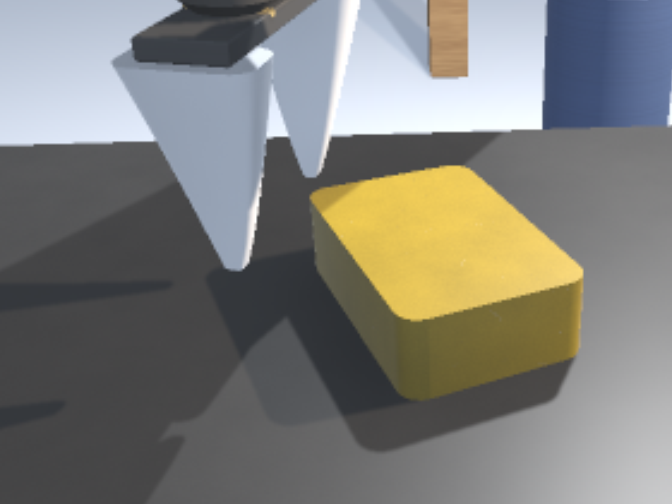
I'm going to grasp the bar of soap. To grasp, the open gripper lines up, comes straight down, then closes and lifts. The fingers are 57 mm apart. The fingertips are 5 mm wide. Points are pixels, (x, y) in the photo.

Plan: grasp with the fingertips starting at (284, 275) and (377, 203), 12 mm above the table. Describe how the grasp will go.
It slips out as the fingers close.
